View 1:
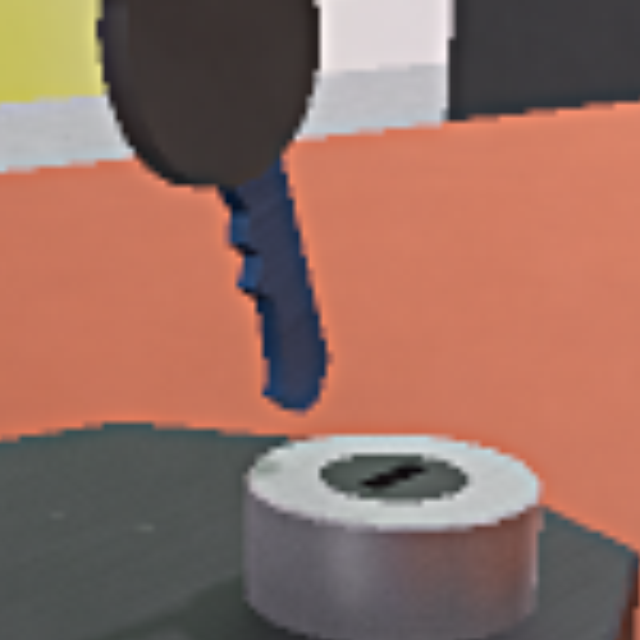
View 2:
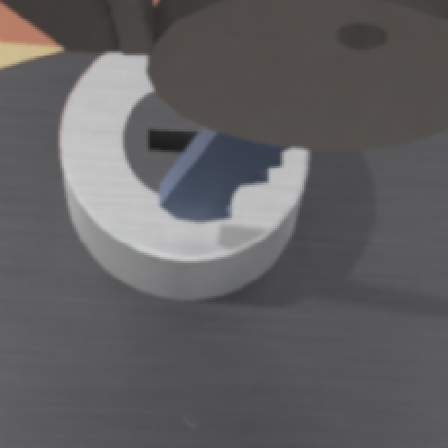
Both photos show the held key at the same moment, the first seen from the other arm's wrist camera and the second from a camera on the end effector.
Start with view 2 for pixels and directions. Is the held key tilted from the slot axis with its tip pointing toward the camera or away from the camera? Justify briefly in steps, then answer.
Tip at [189, 210]
30 mm back along its center line: [286, 101]
If it were straight, that would be at [197, 54]
The difference has a component of 30.9 px toward the camera
At about 10.68 px/mm, that's 30.9 / 10.68 = 2.9 mm
Its rear end leans asin(2.9 / 30) = 6° that way, so its tip points away from the camera
So: Away
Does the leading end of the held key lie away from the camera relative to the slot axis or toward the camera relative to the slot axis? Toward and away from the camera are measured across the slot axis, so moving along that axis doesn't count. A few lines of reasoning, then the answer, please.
View 2: tip at [189, 210], slot at [186, 142]
View 1: tip at [302, 405], slot at [394, 477]
Let g be the gap along the axis, d the offset away from view 2's camera, and s the offset to the right in view 2
s ≈ 0.7 mm
In view 2 it looks -7.0 mm out along the axis: 0.47 g + 0.88 d = -7.0
In view 1 it looks 6.6 mm out along the axis: 0.95 g - 0.18 d - 0.26 s = 6.6
Solving: g = 5.1 mm, d = -10.7 mm
So: Toward
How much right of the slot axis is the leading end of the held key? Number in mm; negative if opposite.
0.7
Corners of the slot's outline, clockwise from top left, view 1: [356, 485], [407, 463], [430, 468], [380, 491]
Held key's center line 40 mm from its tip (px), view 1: [209, 12]
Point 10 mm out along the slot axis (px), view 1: [398, 376]
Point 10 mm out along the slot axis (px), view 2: [188, 95]
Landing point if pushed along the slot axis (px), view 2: [188, 231]
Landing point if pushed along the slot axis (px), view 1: [300, 455]
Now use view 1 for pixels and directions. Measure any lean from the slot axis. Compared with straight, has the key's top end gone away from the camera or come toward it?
Toward
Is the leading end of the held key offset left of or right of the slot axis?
Left
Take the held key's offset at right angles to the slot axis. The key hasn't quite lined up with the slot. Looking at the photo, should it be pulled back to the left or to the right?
It should be pulled back to the right.
